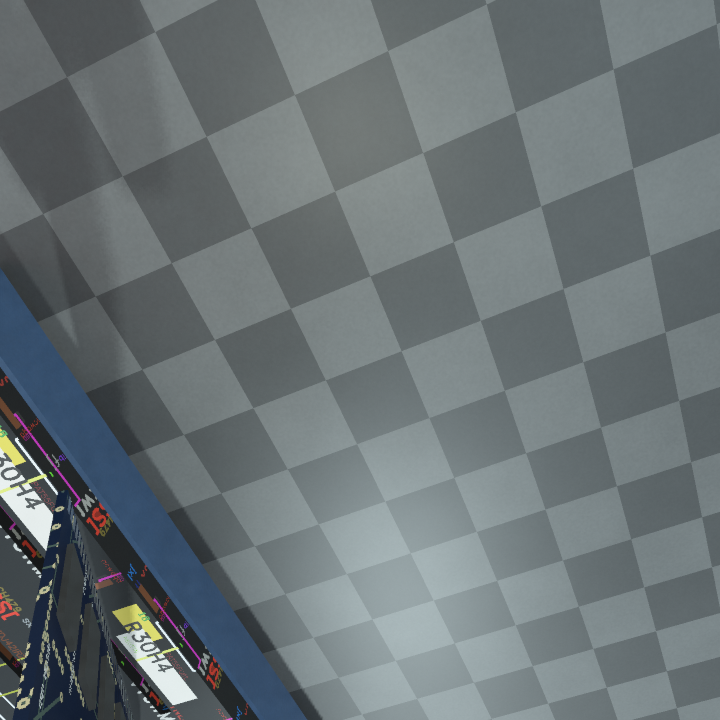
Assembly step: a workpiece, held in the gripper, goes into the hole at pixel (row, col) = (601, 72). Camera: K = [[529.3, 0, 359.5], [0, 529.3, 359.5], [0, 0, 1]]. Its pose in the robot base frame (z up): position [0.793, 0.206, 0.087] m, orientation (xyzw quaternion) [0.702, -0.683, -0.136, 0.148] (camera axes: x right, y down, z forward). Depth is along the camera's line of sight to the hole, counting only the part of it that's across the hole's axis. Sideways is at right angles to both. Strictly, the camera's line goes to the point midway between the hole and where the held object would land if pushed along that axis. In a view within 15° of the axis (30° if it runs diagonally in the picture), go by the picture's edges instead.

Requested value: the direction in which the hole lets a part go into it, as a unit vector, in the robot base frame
[0.00, 0.00, -1.00]

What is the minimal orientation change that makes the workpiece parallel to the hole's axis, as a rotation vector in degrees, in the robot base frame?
[-20, 1, 0]

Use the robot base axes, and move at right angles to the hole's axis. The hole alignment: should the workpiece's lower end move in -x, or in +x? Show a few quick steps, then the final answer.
Move right ≈ -9.9 mm, along [-0.49, -0.87, 0.00]
Move away from the camera ≈ 0.3 mm, along [-0.87, 0.49, 0.00]
x: -9.9 × -0.49 + 0.3 × -0.87 = 4.6 mm
Answer: +x

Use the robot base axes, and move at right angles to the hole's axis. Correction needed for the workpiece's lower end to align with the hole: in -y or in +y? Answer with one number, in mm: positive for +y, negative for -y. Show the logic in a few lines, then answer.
Move right ≈ -9.9 mm, along [-0.49, -0.87, 0.00]
Move away from the camera ≈ 0.3 mm, along [-0.87, 0.49, 0.00]
y: -9.9 × -0.87 + 0.3 × 0.49 = 8.8 mm
Answer: +8.8

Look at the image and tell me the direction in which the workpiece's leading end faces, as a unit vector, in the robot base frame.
[0.02, 0.35, -0.94]

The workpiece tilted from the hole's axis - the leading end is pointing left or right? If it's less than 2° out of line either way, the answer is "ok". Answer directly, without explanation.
Left

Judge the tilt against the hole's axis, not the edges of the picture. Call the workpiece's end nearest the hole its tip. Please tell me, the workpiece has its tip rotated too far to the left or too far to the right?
Too far to the left.

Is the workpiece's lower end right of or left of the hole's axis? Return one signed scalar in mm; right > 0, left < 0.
+9.9

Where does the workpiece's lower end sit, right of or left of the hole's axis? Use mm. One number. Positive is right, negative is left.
+9.9

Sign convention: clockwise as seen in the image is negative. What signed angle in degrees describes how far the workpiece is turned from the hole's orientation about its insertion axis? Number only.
-22
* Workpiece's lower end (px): (106, 639)
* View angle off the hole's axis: 53°
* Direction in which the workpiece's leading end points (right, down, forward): [-0.36, -0.40, 0.84]
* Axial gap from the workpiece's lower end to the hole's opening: 5.4 mm
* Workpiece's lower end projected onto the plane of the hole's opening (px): (116, 617)
